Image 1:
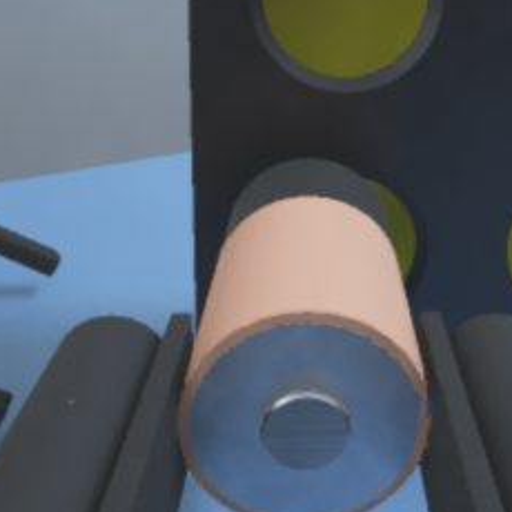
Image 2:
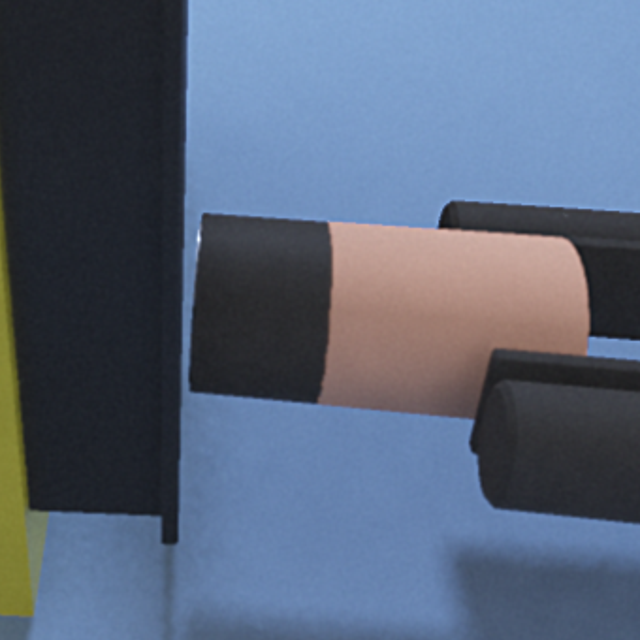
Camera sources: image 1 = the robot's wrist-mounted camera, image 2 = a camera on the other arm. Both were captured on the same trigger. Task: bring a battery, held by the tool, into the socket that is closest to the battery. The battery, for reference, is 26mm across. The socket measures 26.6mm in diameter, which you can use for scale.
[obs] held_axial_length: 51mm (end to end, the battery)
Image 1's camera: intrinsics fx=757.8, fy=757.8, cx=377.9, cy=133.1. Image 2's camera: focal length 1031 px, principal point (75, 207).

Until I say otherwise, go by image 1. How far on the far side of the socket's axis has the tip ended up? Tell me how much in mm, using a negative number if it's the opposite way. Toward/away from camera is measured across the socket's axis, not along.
-5.6
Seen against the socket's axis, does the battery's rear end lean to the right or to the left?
Left
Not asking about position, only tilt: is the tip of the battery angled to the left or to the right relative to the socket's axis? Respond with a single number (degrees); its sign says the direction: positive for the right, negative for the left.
4
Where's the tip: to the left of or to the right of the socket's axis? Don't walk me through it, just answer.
Left
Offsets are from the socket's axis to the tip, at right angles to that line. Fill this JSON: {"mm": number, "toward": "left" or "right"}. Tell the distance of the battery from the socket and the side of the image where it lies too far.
{"mm": 4.6, "toward": "left"}
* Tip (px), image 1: (309, 232)
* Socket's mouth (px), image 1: (341, 252)
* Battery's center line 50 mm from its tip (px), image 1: (305, 426)
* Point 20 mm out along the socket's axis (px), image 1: (355, 307)
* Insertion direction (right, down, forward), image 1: [-0.15, -0.24, 0.96]
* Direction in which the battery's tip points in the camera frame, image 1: [-0.08, -0.27, 0.96]
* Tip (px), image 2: (194, 301)
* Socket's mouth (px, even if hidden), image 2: (181, 303)
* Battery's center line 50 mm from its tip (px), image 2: (557, 332)
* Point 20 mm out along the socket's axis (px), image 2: (315, 306)
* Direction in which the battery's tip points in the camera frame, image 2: [-0.99, -0.07, 0.14]
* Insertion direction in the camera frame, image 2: [-1.00, -0.01, 0.10]
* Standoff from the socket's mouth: 1.8 mm
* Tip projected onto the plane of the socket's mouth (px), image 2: (181, 301)
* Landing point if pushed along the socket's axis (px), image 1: (308, 228)
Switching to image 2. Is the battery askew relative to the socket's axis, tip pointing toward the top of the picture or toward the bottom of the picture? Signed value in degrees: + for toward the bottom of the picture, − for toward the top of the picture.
-4
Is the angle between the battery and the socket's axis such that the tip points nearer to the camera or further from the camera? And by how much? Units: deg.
Further, 2 degrees
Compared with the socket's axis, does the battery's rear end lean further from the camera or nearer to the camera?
Nearer
